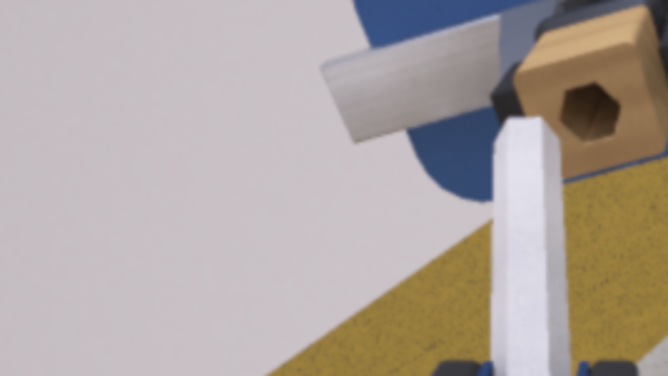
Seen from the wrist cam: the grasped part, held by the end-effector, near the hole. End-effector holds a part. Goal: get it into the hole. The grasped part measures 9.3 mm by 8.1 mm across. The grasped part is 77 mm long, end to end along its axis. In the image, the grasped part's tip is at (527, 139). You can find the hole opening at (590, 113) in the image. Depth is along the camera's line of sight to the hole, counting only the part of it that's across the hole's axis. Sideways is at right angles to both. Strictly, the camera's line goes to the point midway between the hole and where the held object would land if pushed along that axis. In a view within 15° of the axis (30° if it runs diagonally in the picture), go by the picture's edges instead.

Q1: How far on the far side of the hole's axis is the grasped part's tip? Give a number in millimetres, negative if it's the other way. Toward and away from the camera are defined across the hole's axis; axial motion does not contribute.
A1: 6.3
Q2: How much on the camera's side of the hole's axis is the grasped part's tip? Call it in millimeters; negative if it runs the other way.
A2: -6.3
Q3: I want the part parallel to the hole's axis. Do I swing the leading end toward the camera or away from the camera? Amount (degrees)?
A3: Away, 11 deg
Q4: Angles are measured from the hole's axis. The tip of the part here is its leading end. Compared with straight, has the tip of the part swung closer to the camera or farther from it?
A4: closer
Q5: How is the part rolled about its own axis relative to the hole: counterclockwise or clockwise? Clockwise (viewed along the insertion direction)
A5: Clockwise
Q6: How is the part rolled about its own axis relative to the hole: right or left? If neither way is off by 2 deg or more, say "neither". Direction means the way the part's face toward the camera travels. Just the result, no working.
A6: Right
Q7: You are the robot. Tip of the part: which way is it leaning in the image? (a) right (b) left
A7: b
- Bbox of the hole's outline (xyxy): [560, 83, 620, 143]
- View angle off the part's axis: 35 deg
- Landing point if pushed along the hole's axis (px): (532, 129)
